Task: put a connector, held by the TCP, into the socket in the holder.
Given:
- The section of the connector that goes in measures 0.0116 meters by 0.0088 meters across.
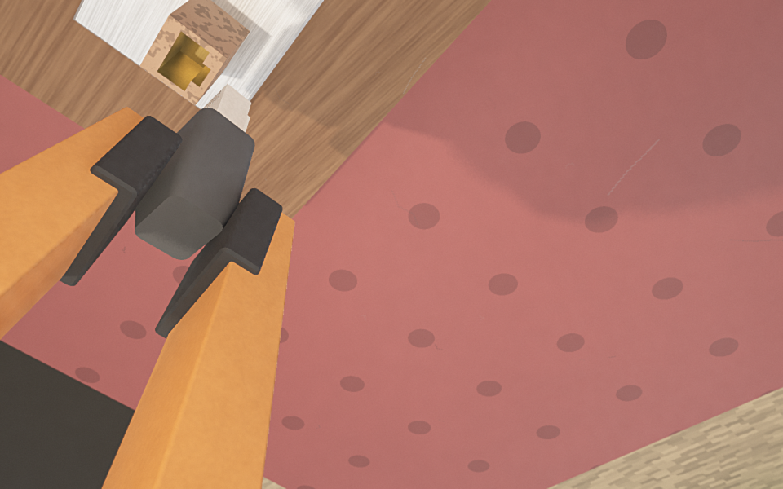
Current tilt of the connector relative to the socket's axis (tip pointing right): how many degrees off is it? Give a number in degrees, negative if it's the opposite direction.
-4
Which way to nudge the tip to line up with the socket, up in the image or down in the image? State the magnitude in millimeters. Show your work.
Tip at x=224, y=107, socket at x=182, y=62
Gap along the axis ≈ 5.3 mm
Pushed straight in, it lands at x=230, y=98
Its miss has a component of 36.5 px down in the image
Scale that way ≈ 4.24 px/mm
Offset = 36.5 / 4.24 = 8.6 mm
So: 8.6 mm up
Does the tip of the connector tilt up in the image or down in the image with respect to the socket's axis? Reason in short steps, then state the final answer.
Tip at x=224, y=107
30 mm back along its center line: x=193, y=190
If it were straight, that would be at x=177, y=172
The difference has a component of 19.8 px down in the image
At about 4.68 px/mm, that's 19.8 / 4.68 = 4.2 mm
Its tail end leans asin(4.2 / 30) = 8° that way, so its tip points up in the image
So: up
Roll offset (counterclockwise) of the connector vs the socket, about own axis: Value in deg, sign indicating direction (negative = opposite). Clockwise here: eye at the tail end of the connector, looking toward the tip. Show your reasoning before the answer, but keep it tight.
Across its tip, its midline runs from x=208, y=95 to x=239, y=119
Matched to the socket, that would run from x=206, y=96 to x=241, y=118
So it's rolled about 8° clockwise
So: -8
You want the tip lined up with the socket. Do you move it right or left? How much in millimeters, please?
9.6 mm left
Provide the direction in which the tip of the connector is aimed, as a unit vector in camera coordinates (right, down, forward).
[-0.02, -0.71, 0.71]
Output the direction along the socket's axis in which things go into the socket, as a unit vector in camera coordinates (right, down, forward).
[0.05, -0.60, 0.80]
